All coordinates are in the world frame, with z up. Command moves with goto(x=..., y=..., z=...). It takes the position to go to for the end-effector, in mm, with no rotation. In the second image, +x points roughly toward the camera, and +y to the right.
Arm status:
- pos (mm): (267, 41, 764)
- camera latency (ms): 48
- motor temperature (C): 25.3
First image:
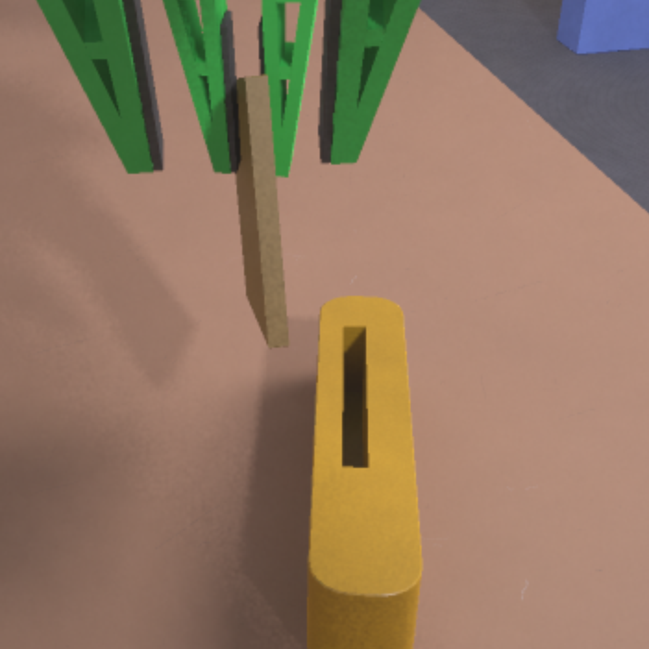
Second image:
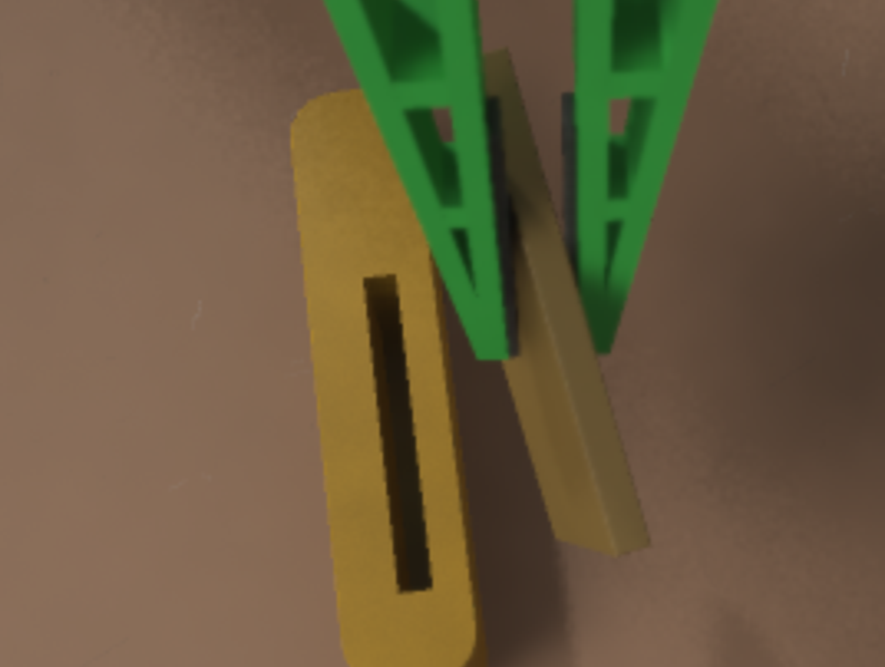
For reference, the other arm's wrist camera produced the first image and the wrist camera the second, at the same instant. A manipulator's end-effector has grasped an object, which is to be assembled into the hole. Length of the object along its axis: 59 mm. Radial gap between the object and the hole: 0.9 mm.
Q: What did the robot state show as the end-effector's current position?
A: (267, 41, 764)
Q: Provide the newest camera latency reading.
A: 48 ms
